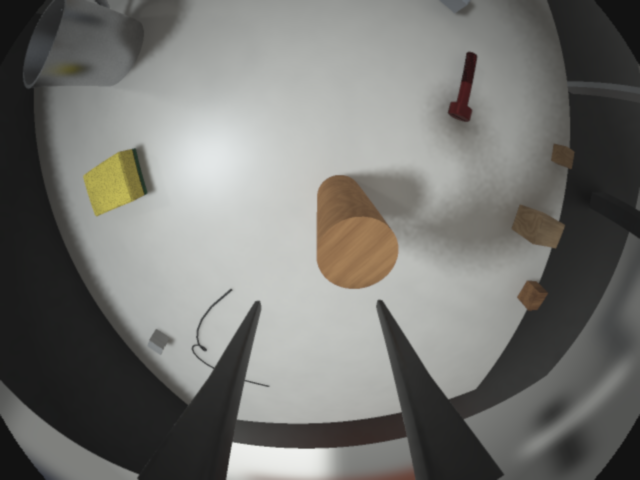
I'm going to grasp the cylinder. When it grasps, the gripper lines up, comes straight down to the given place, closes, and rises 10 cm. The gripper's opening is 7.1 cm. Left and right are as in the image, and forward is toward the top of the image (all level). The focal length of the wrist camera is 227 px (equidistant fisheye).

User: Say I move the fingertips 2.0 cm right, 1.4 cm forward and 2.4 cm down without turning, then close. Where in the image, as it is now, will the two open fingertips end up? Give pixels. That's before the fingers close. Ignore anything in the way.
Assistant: [295, 264] and [400, 263]

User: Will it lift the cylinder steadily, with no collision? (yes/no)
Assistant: no

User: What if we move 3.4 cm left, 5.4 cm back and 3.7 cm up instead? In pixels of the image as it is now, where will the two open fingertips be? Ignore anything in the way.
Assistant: [220, 389] and [322, 398]

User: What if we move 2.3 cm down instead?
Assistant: [267, 281] and [369, 280]

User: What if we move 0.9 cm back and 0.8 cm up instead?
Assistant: [260, 324] and [376, 323]

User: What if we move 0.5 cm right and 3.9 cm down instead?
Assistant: [278, 269] and [372, 268]
